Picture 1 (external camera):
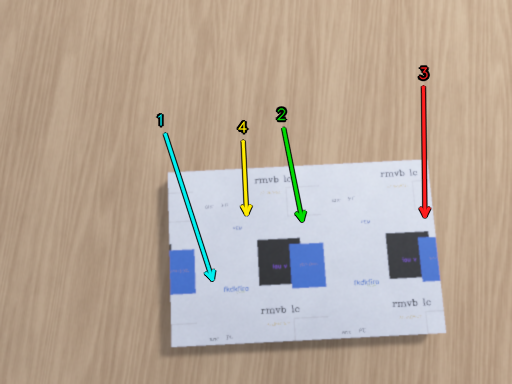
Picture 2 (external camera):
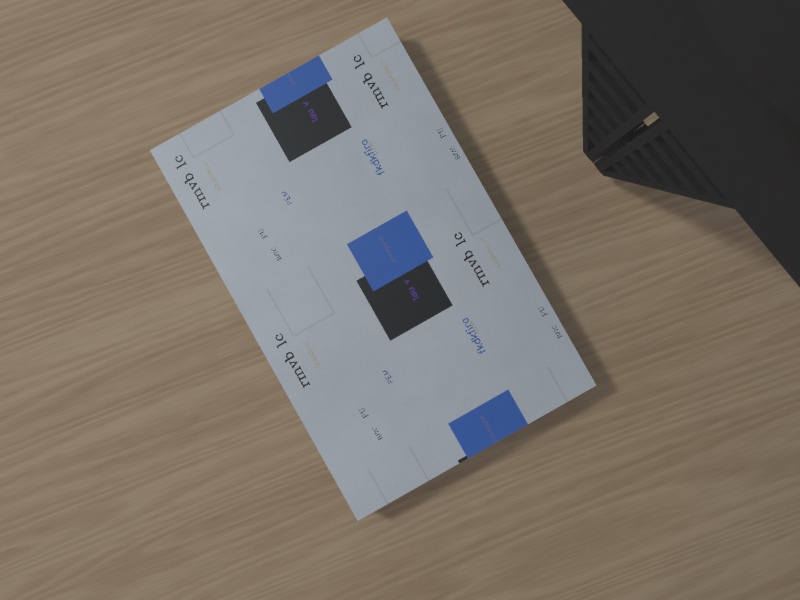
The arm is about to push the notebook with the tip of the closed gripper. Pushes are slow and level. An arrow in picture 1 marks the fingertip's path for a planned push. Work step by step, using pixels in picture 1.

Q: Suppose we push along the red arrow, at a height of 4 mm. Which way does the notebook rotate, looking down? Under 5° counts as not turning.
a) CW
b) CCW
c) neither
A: Center of mass: (301, 249)
Path: (423, 87) to (424, 216)
Looking along the push, its line passes 73 mm left of the center of mass.
Pushing on the left turns it clockwise.
Answer: a
